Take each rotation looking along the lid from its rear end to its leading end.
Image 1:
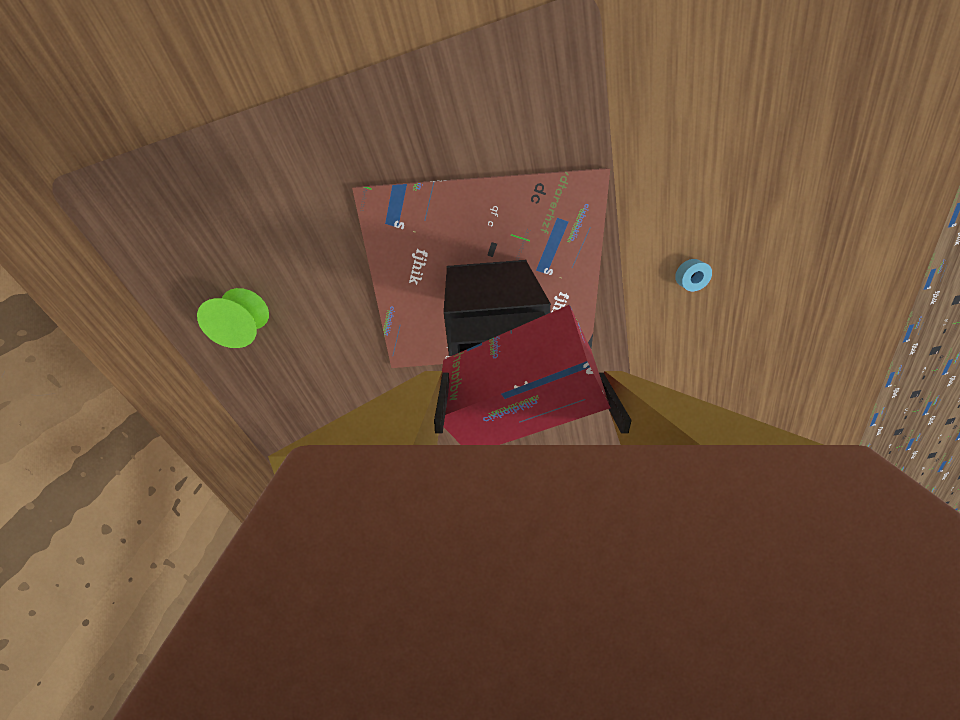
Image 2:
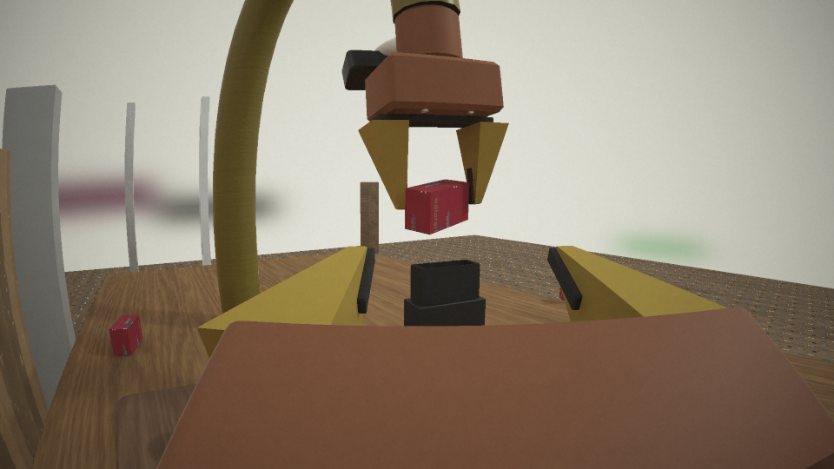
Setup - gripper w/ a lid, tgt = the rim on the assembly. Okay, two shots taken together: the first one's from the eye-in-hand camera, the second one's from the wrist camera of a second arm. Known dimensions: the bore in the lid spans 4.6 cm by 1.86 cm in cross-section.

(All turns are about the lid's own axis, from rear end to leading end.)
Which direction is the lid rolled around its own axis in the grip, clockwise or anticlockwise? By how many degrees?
Anticlockwise, 30°
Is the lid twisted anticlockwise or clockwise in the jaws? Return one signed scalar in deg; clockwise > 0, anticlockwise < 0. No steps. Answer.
-30
